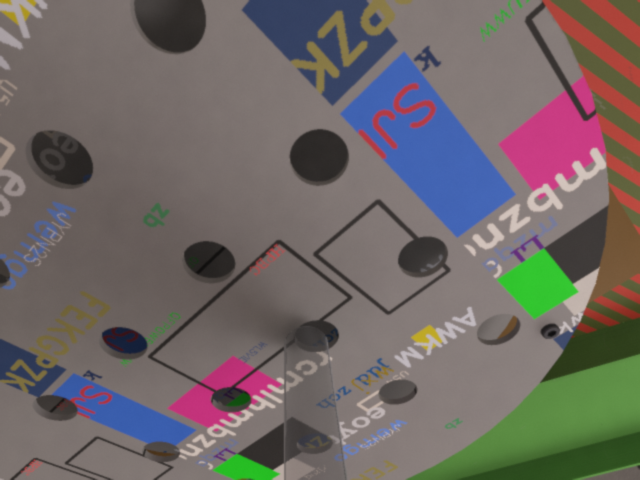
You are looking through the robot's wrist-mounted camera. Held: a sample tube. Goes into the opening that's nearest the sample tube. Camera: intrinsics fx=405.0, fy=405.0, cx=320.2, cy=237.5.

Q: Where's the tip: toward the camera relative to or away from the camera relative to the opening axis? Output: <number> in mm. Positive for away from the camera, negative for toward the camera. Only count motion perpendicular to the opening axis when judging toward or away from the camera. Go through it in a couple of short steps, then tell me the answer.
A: Tip at (305,341), opening at (316,336)
Gap along the axis ≈ 2.0 mm
Pushed straight in, it lands at (305,335)
Its miss has a component of 1.7 px toward the camera
Scale that way ≈ 2.86 px/mm
Offset = 1.7 / 2.86 = 0.6 mm
Answer: -0.6
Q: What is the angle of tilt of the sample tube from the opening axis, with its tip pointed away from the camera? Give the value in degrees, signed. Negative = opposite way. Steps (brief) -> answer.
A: If it were straight, the sample tube would be seen about 47° from end-on
It's seen about 41° from end-on
Its rear end leans 47 - 41 = 6° toward the camera, so its tip points away from the camera
Answer: +6
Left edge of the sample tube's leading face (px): (286,343)
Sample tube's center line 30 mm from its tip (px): (313,454)
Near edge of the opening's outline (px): (315,320)
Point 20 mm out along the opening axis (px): (322,407)
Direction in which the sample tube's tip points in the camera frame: [-0.08, -0.44, 0.89]
